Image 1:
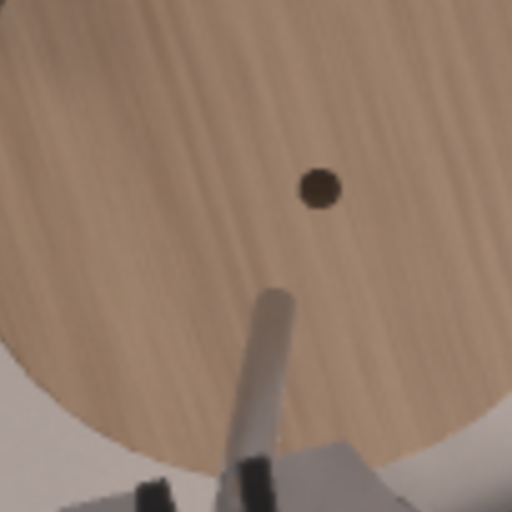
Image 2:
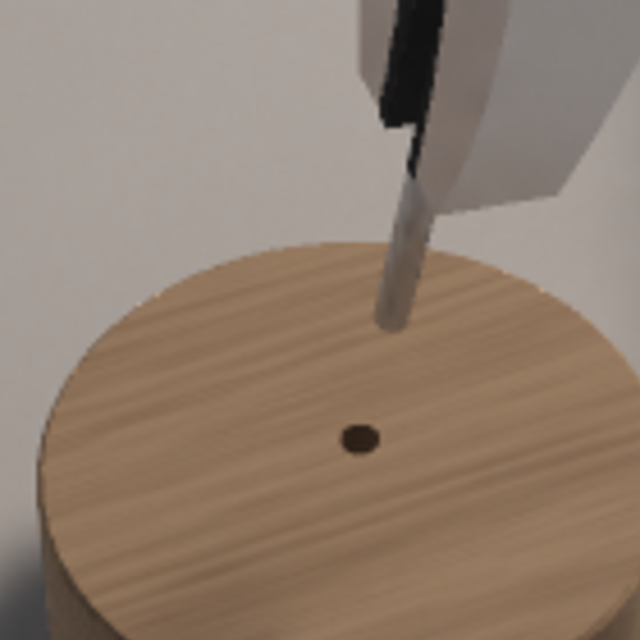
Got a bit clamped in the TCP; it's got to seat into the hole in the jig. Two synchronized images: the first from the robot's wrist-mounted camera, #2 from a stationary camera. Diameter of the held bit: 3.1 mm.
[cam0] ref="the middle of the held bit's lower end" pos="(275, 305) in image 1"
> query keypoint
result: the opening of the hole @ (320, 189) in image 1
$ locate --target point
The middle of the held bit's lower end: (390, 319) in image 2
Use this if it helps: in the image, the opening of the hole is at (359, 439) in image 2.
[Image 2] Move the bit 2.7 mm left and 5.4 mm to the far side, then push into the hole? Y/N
No. Tilt the bit's rear end 8 degrees left and 9 degrees to the far side, pivoting on its leading end. Then make that move, and guide it straight in.
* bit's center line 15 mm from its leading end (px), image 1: (256, 411)
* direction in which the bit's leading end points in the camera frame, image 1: [0.17, -0.34, 0.92]
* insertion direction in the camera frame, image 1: [0.00, -0.23, 0.97]
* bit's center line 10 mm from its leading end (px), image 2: (406, 252)
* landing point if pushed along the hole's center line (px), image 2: (390, 485)
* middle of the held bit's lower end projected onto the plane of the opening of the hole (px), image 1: (251, 214)
